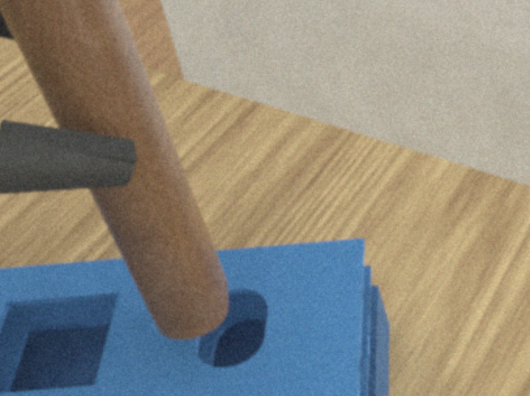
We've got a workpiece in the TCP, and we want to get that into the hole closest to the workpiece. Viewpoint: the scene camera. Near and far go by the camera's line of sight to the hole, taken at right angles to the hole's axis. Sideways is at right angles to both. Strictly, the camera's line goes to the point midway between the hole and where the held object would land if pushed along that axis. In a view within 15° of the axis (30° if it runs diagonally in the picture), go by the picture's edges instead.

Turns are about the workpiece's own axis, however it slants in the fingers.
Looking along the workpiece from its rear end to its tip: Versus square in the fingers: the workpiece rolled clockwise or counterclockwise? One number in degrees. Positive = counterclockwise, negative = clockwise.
-3

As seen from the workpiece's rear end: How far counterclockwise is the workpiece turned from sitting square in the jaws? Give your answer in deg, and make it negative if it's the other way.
-3

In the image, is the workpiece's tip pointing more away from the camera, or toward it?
Away
